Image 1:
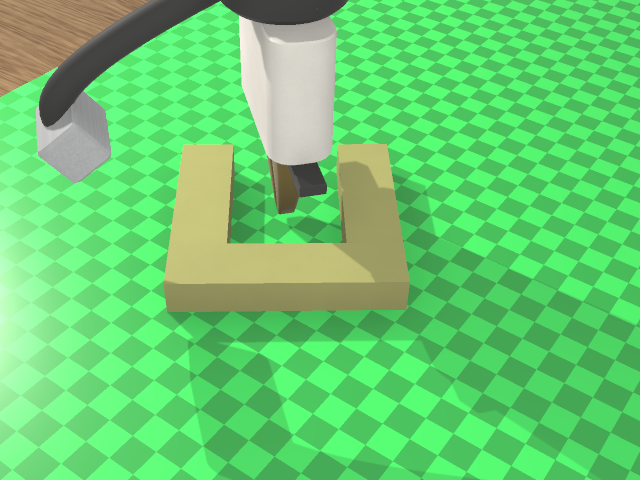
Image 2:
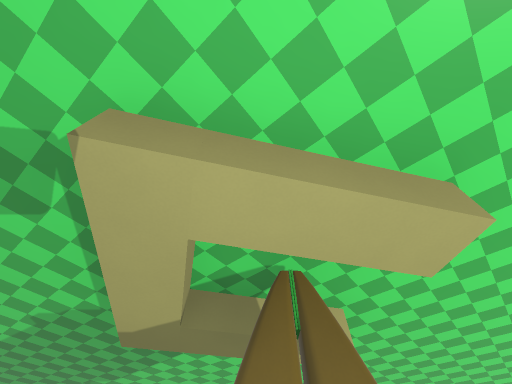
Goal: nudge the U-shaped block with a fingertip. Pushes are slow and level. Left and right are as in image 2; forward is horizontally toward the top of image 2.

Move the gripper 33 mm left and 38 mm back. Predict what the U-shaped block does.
It slides, and turns clockwise by about 10° (seen from above).
